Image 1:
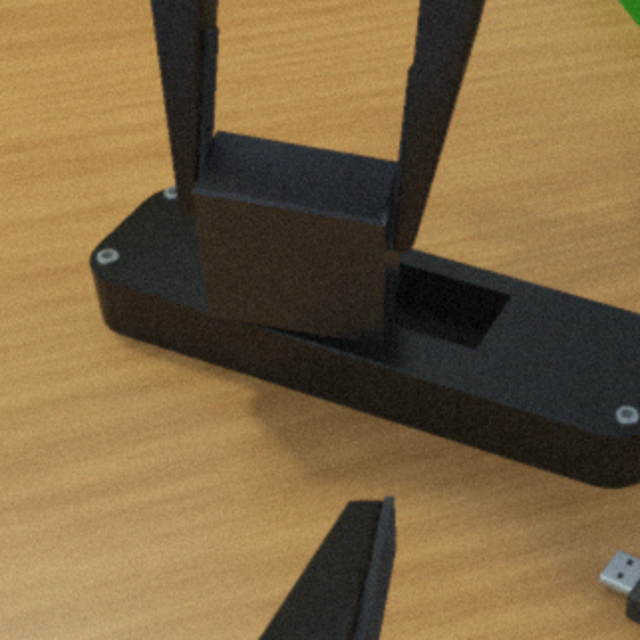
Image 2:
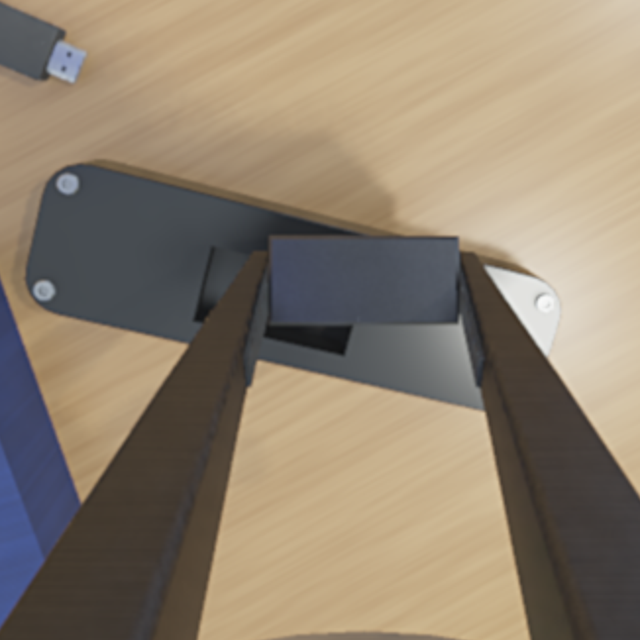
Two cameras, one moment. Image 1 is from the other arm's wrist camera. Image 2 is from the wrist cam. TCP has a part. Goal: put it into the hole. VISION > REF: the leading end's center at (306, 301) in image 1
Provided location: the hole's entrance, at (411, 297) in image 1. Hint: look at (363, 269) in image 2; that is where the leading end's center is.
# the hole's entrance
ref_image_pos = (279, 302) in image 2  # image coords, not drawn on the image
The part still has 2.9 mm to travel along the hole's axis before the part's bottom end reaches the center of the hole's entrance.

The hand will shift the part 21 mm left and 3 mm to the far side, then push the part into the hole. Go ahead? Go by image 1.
Not yet. That move goes the wrong way. Swing the part's back end 2 degrees left and 11 degrees to the far side, pivoting on its leading end. Roll it 15 degrees clockwise, as seen from its back end. Move the part 21 mm right and 3 mm to the far side. Then guide it straight in.

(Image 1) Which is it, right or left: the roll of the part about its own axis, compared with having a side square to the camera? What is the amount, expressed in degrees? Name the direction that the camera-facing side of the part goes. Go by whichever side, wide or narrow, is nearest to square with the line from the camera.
16 degrees left
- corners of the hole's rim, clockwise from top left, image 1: (351, 248), (512, 295), (475, 350), (309, 299)
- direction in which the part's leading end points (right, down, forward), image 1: [-0.11, 0.58, 0.81]
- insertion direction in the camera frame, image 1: [-0.04, 0.72, 0.69]
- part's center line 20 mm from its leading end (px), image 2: (363, 274)
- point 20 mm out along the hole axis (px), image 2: (275, 328)
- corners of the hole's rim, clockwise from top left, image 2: (211, 245), (365, 283), (344, 356), (192, 321)
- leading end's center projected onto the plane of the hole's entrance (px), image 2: (362, 267)
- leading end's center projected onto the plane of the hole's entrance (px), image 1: (307, 312)
